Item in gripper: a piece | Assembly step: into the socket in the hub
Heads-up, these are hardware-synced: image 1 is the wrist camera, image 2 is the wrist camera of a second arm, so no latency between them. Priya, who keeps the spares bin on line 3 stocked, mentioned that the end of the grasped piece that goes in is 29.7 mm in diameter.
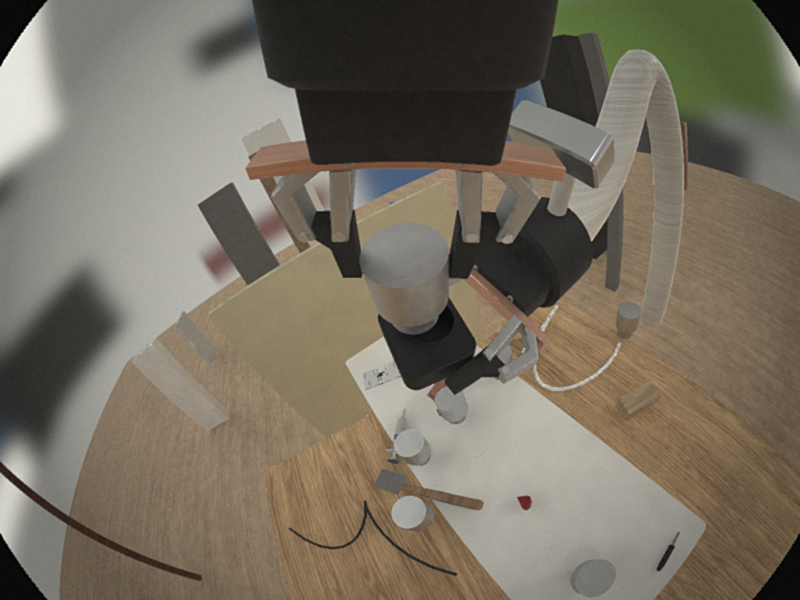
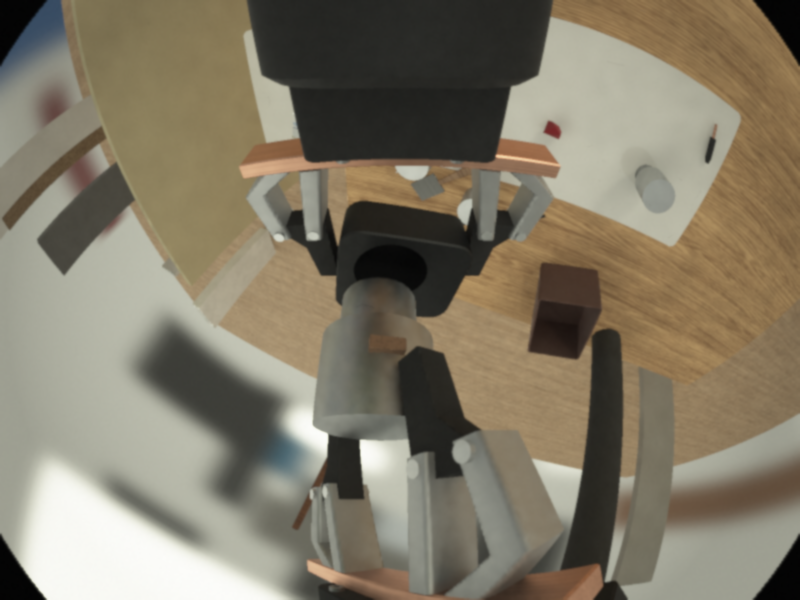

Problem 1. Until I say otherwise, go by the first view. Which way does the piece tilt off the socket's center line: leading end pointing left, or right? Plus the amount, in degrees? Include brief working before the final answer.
Leading end at [414, 313]
50 mm back along its center line: [404, 256]
If it were straight, that would be at [405, 256]
The difference has a component of 1.5 px left
At about 2.17 px/mm, that's 1.5 / 2.17 = 0.7 mm
Its rear end leans asin(0.7 / 50) = 1° that way, so its leading end points right
Answer: Right, 1 degree

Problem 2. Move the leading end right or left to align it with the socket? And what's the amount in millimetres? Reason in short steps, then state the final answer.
Leading end at [414, 313], socket at [429, 320]
Gap along the axis ≈ 8.8 mm
Pushed straight in, it lands at [415, 320]
Its miss has a component of 13.9 px left
Scale that way ≈ 1.6 px/mm
Offset = 13.9 / 1.6 = 8.7 mm
Answer: Right, 8.7 mm

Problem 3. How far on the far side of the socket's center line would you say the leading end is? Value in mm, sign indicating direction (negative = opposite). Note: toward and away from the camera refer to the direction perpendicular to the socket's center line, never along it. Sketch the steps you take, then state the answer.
The first view: leading end at [414, 313], socket at [429, 320]
The second view: leading end at [379, 300], socket at [390, 272]
Let g be the gap along the axis, d the offset away from the first view's camera, and s the offset to the right in the first view
s ≈ -8.7 mm
In the first view it looks 4.6 mm out along the axis: 0.51 g + 0.86 d + 0.04 s = 4.6
In the second view it looks 11.4 mm out along the axis: 0.72 g - 0.34 d - 0.6 s = 11.4
Solving: g = 8.8 mm, d = 0.5 mm
Answer: 0.5

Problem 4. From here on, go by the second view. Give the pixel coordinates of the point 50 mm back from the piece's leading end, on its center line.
[375, 421]

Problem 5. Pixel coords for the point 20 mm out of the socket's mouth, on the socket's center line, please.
[390, 311]

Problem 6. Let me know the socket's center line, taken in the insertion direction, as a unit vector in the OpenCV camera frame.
[-0.02, -0.78, 0.62]

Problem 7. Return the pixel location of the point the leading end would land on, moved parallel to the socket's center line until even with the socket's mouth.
[379, 284]

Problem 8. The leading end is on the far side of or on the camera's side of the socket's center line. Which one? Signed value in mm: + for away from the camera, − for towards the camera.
7.4
